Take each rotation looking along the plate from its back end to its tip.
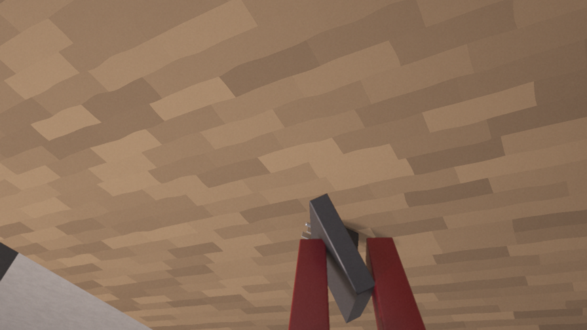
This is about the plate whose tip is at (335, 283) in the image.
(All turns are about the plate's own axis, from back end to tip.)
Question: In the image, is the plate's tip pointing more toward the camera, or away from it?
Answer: Away
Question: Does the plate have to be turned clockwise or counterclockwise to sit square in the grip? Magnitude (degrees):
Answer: 24.3° clockwise
